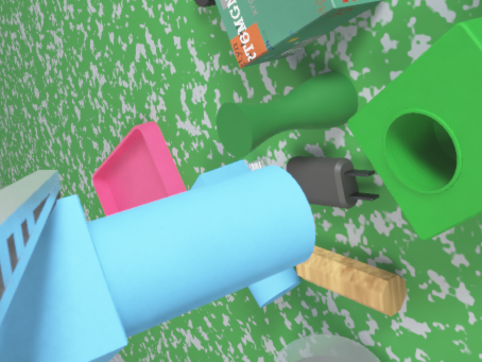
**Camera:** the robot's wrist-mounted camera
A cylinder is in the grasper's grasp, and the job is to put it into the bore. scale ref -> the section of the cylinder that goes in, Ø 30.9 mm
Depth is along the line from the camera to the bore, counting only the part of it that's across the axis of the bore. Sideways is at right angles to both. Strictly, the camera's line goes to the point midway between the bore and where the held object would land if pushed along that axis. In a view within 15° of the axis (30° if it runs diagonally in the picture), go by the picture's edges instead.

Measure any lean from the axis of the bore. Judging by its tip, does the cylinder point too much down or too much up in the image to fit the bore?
down

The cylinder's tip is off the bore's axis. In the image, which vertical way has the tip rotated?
Down

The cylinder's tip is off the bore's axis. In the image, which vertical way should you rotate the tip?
Up

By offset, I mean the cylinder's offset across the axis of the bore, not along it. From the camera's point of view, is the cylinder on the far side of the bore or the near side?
The near side

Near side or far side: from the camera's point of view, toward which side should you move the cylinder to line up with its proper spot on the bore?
Far side

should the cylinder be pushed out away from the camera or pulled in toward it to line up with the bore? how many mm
pushed out away from the camera, 1 mm

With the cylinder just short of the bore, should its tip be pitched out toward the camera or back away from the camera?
Back away from the camera

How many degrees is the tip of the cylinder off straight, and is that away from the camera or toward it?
7°, toward the camera

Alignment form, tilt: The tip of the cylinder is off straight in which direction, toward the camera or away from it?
The tip is off straight by 7° toward the camera.
